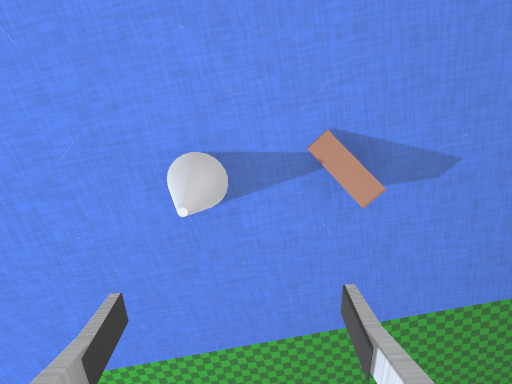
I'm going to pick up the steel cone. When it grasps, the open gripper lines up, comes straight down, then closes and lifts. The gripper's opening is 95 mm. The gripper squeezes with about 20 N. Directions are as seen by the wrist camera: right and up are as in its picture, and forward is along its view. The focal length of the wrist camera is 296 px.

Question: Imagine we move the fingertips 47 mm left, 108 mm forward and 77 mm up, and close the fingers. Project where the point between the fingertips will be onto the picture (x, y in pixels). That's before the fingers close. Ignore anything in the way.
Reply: (185, 157)

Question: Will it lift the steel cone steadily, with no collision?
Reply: No

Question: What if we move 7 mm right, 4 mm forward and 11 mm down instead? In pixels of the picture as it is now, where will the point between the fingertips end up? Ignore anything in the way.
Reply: (250, 325)

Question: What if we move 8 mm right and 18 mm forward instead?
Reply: (252, 289)

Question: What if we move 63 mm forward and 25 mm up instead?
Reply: (241, 229)

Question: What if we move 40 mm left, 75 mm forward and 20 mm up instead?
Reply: (185, 234)

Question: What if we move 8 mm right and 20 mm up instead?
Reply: (252, 257)

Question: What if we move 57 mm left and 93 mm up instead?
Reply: (105, 91)

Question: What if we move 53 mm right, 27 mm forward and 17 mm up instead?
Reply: (337, 251)

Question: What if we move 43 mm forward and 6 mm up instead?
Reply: (239, 265)
